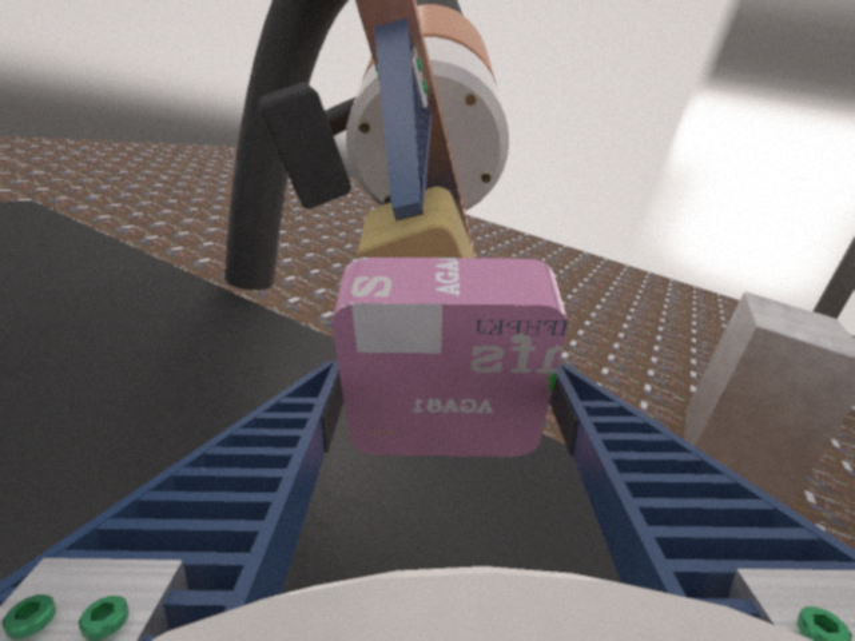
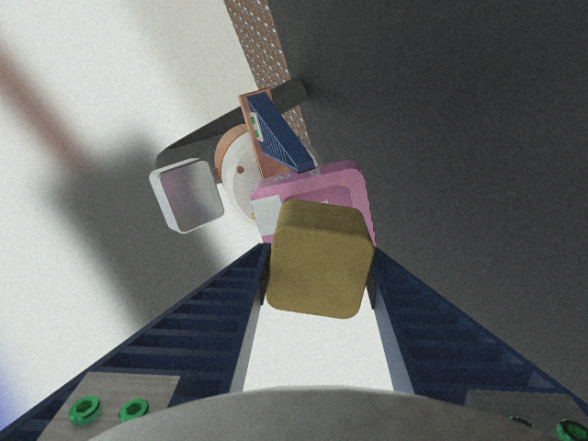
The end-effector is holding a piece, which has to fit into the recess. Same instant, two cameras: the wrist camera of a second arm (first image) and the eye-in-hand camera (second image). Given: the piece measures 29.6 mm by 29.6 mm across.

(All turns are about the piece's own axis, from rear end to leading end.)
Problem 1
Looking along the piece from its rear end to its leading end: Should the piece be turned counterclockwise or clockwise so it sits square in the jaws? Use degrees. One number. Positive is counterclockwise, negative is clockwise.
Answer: 7.4
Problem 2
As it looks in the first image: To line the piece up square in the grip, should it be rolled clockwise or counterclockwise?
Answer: clockwise
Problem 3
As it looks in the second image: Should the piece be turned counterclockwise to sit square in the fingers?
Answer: yes
